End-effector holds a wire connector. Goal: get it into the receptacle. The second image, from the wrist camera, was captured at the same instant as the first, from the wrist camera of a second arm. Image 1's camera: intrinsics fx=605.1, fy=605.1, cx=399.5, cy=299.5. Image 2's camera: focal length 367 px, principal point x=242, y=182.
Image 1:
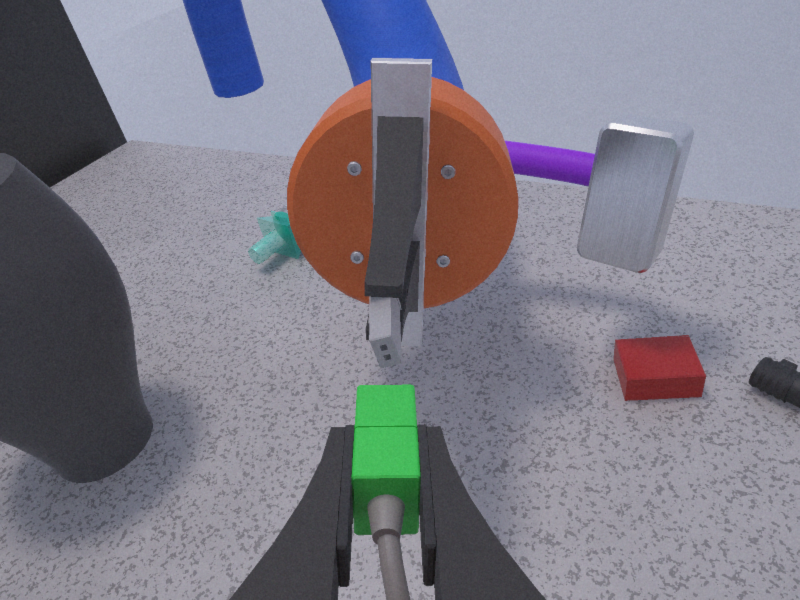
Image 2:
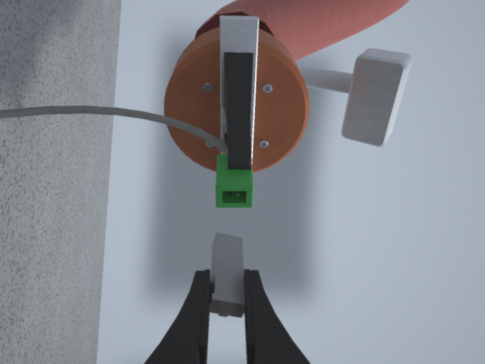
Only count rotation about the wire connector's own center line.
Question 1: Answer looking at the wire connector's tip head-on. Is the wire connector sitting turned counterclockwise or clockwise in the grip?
Counterclockwise
